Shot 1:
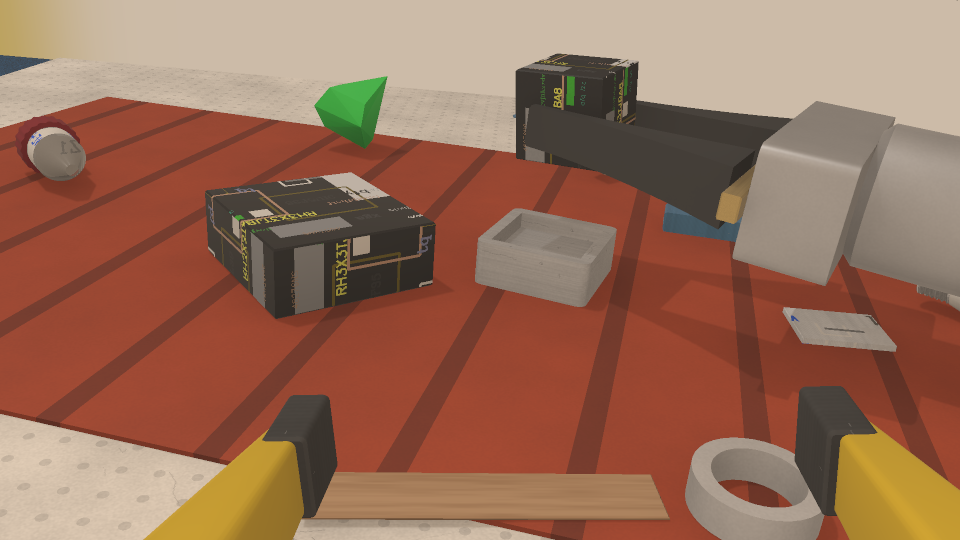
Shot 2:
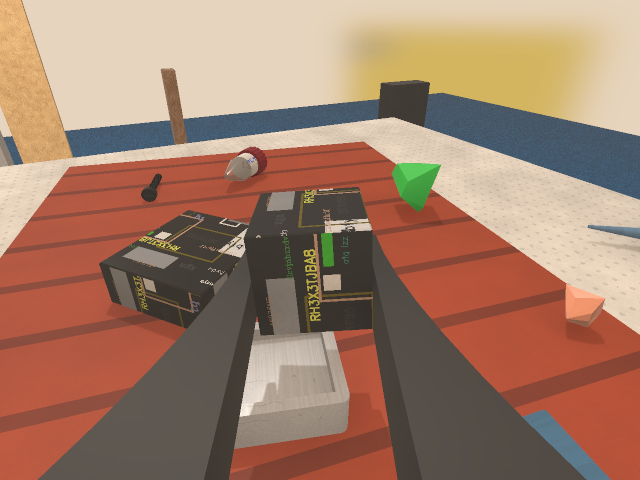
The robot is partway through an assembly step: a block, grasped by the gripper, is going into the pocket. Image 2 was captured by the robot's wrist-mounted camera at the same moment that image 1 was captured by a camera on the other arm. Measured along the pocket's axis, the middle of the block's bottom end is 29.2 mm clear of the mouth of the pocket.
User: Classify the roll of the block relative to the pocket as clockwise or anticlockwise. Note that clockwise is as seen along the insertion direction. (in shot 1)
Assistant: Clockwise

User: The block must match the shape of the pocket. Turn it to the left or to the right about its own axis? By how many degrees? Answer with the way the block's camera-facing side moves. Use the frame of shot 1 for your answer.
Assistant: 8 degrees right

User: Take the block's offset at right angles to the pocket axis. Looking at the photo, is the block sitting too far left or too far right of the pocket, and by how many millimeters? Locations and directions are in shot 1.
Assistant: Too far right, 6 mm

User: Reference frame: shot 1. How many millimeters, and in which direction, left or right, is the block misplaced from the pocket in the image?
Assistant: 6 mm, right

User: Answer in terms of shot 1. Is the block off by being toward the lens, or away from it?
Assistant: Away from the lens, 11 mm.

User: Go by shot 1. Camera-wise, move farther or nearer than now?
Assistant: Nearer

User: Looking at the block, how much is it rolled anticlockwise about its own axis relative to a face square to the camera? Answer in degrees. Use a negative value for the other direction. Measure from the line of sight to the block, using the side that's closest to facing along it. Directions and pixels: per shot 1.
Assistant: -24

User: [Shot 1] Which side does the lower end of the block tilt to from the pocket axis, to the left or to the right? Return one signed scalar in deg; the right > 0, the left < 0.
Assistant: 5

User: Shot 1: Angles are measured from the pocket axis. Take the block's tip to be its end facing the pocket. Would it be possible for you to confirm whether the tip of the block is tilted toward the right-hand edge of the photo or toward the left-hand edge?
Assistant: It is tilted toward the right-hand edge.

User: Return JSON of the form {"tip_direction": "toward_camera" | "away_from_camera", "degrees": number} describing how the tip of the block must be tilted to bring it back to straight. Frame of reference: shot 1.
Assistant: {"tip_direction": "toward_camera", "degrees": 2}

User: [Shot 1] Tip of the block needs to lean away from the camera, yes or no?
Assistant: No
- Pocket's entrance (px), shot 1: [549, 234]
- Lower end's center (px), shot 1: [575, 153]
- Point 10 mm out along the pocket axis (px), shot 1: [552, 209]
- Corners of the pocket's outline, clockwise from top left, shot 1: [491, 239], [522, 212], [604, 229], [580, 258]
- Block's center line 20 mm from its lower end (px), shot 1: [577, 100]
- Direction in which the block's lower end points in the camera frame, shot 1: [0.02, 0.90, 0.43]
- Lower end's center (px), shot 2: [316, 299]
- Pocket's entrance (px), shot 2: [282, 359]
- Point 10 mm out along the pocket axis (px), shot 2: [280, 339]
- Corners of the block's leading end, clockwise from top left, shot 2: [273, 276], [360, 271], [371, 329], [262, 335]
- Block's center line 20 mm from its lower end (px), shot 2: [312, 246]
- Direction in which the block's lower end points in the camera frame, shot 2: [0.07, 0.90, 0.44]
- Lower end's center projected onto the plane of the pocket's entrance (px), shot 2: [316, 361]
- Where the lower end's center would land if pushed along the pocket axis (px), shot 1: [566, 225]

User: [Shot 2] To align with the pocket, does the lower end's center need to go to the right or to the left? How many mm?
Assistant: 13 mm left

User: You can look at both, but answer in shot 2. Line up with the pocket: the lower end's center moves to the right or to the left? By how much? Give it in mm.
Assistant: 13 mm left
